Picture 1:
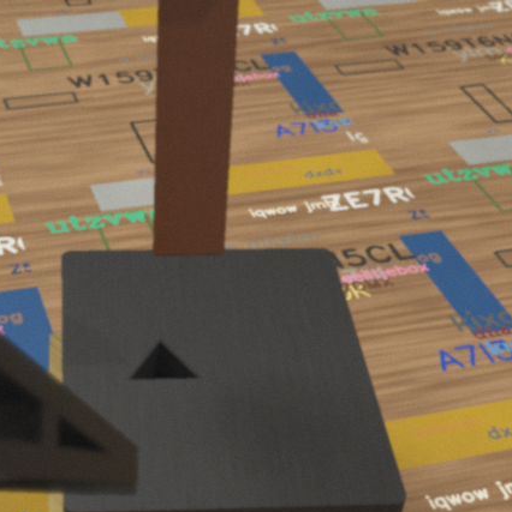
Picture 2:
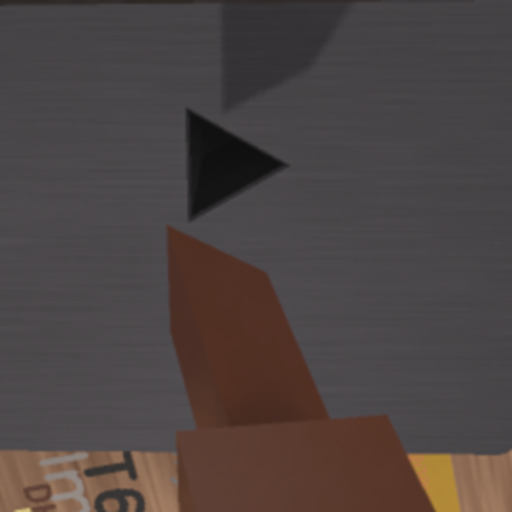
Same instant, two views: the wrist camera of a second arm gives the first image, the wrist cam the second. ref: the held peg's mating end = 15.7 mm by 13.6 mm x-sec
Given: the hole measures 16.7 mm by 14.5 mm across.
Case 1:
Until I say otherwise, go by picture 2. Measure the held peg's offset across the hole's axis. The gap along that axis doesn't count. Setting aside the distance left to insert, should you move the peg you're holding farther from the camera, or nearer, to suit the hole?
Nearer
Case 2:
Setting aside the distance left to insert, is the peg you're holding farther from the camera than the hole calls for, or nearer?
Farther
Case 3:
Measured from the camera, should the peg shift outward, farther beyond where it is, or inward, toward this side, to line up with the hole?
Inward
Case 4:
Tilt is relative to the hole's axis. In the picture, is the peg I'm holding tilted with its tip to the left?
Yes
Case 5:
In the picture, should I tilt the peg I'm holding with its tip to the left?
No
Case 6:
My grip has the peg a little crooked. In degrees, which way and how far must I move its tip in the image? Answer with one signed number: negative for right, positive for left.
-11°
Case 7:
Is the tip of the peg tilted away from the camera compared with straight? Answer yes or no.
yes
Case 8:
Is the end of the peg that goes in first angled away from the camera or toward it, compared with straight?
away
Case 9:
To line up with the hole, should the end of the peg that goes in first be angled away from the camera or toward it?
toward
